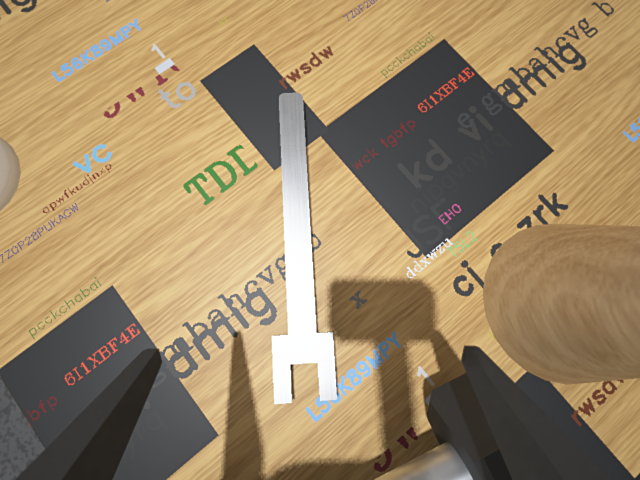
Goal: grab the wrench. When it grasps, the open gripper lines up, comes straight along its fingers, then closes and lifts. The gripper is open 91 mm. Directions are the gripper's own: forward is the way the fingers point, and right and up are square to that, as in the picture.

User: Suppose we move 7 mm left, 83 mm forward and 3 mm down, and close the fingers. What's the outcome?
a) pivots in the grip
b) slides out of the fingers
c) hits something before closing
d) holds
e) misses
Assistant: d

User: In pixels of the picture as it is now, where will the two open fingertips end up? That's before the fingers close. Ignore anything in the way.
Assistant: (209, 245) and (386, 245)

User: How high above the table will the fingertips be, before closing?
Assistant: 8 mm

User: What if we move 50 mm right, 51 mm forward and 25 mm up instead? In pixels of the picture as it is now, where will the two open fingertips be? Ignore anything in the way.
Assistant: (324, 216) and (546, 216)

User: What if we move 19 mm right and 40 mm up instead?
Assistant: (208, 231) and (563, 230)

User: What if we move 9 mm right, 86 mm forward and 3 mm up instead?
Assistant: (241, 232) and (417, 232)

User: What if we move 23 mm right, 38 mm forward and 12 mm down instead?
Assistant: (258, 312) and (477, 310)

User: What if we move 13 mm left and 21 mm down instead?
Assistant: (132, 405) and (413, 402)

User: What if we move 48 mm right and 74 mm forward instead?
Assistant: (317, 248) and (501, 247)

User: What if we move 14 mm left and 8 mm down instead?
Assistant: (120, 376) and (414, 373)
